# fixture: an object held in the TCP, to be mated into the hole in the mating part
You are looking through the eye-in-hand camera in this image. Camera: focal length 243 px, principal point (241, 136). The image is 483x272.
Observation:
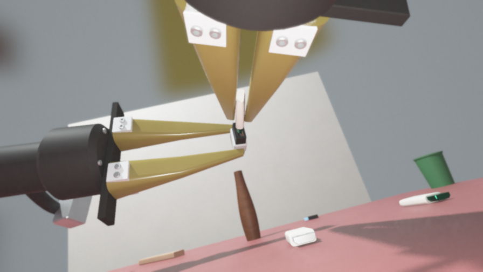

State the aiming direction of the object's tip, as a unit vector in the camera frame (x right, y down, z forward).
[-0.01, 0.59, 0.81]
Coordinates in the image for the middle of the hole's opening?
(239, 130)
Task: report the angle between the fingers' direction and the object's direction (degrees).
14°
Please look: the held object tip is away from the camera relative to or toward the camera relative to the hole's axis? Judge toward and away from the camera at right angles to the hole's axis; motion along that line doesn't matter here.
Toward
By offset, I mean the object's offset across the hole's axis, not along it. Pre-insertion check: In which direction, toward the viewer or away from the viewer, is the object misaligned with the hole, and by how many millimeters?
Toward the viewer, 6 mm
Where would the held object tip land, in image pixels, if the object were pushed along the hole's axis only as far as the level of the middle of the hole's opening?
(239, 134)
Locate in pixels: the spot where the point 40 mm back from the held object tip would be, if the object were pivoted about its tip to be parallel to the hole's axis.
(244, 96)
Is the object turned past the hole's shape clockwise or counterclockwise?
clockwise
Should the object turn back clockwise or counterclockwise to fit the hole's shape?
counterclockwise
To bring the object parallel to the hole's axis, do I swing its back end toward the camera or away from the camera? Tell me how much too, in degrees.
0°
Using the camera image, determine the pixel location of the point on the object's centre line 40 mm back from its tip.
(240, 96)
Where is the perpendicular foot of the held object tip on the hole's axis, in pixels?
(240, 122)
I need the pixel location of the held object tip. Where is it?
(240, 127)
